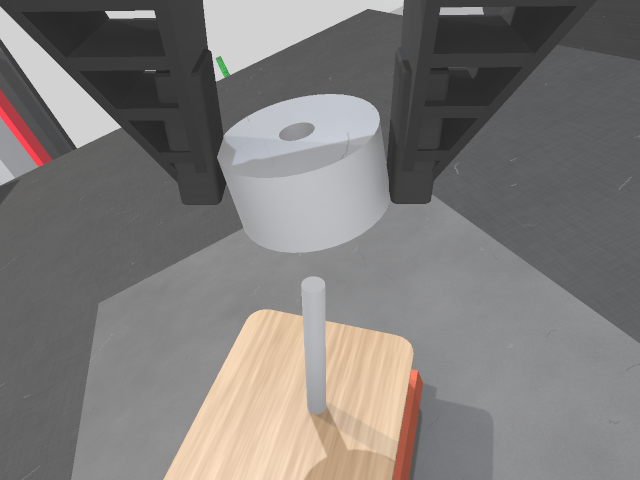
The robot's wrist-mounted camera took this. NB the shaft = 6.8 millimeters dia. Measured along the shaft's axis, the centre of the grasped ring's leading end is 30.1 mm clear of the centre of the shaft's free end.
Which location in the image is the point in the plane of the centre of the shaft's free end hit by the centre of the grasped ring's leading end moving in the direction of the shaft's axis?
(317, 293)

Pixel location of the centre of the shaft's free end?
(313, 284)

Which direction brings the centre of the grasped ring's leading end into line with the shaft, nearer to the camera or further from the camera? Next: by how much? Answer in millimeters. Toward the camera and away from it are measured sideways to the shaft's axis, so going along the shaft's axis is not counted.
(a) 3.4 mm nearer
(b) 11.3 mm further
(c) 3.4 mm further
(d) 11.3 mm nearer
c

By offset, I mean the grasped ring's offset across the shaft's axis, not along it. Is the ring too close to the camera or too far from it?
Too close

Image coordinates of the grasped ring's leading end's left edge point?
(243, 217)

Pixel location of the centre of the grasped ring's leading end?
(315, 203)

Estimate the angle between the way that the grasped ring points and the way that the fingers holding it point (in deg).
11 degrees

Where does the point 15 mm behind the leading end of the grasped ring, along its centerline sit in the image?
(301, 149)

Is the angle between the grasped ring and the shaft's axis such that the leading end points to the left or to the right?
right

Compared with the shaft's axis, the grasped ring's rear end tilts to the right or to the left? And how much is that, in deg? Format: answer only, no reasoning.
left, 11 degrees

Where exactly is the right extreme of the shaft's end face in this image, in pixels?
(325, 284)

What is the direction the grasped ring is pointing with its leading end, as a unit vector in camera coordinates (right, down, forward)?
[0.20, 0.76, 0.61]
